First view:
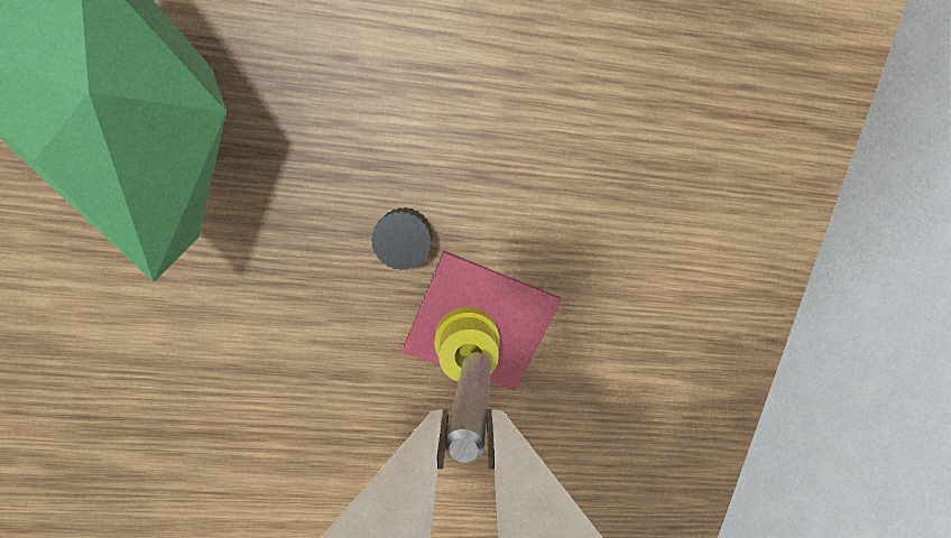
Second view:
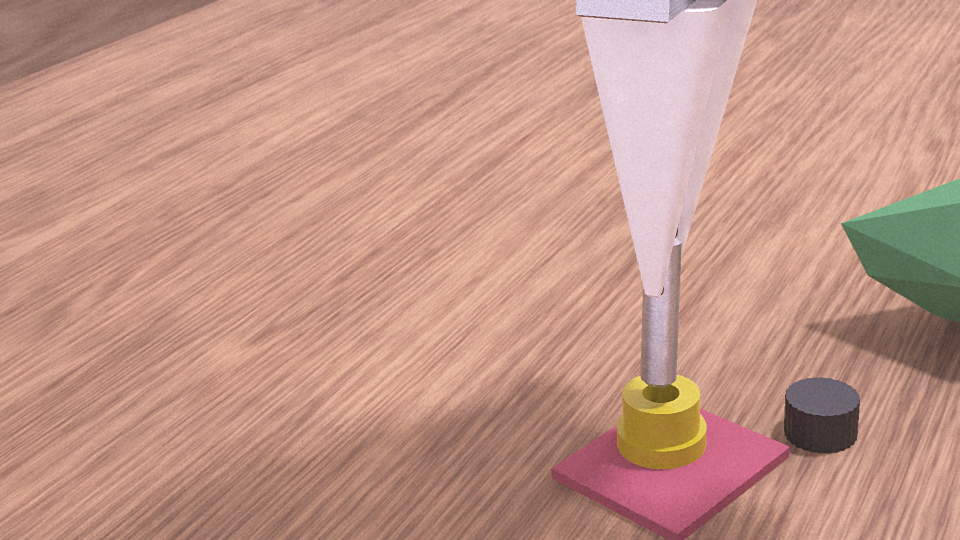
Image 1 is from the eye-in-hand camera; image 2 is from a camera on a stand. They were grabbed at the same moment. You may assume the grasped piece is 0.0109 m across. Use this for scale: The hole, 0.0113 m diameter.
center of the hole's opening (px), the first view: [468, 356]
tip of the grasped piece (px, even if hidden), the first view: [477, 363]
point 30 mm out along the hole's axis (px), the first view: [473, 402]
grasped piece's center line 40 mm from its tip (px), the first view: [465, 435]
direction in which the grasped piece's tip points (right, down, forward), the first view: [0.08, -0.27, 0.96]
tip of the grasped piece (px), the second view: [658, 382]
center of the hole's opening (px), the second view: [660, 392]
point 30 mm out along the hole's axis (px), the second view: [659, 306]
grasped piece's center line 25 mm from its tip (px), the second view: [660, 304]
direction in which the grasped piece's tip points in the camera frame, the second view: [0.02, 0.95, 0.31]
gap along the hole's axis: 5 mm
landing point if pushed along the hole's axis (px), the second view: [658, 397]
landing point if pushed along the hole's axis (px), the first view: [476, 356]
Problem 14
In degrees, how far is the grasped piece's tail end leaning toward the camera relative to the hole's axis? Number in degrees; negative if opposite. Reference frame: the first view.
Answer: 1
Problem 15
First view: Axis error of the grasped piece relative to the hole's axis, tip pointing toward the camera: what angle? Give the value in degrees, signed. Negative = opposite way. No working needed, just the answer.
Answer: -1
